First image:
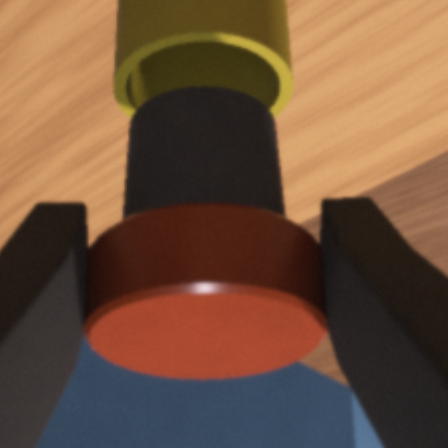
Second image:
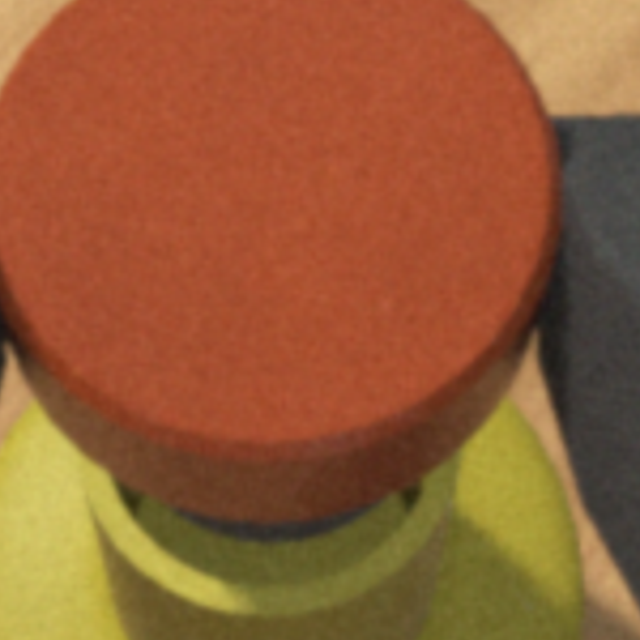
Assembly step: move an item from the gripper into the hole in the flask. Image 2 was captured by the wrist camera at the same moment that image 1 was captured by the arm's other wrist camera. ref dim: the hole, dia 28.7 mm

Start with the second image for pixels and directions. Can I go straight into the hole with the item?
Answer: Yes. It's lined up and straight, so push it straight in.
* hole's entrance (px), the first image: (203, 89)
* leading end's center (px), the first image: (202, 129)
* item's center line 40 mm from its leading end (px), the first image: (205, 337)
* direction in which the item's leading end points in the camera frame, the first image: [-0.02, -0.86, 0.51]
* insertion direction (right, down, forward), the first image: [-0.02, -0.86, 0.51]
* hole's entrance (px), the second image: (269, 422)
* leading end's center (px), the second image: (272, 385)
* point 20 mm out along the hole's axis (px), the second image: (268, 336)
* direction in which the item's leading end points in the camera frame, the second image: [0.00, 0.46, 0.89]
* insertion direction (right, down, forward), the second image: [0.00, 0.46, 0.89]
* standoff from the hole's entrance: 8.8 mm
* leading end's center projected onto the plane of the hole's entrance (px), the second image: (272, 421)
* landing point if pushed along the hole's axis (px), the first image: (201, 90)
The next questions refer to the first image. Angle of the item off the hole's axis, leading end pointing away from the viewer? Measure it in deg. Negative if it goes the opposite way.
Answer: 0
